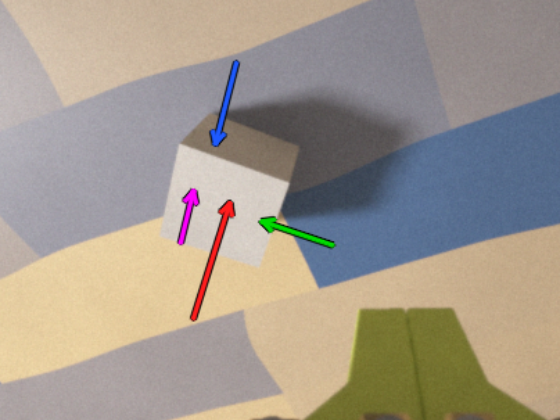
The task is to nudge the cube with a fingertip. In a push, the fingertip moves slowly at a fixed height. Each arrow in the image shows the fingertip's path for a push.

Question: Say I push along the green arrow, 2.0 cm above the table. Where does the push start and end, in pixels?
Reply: From (332, 245) to (262, 221)

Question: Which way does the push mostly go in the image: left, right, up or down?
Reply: left

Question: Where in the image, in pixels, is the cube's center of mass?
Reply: (233, 188)

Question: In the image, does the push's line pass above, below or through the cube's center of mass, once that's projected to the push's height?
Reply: Below it

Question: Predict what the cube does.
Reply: It slides, and turns clockwise by about 15° (seen from above).
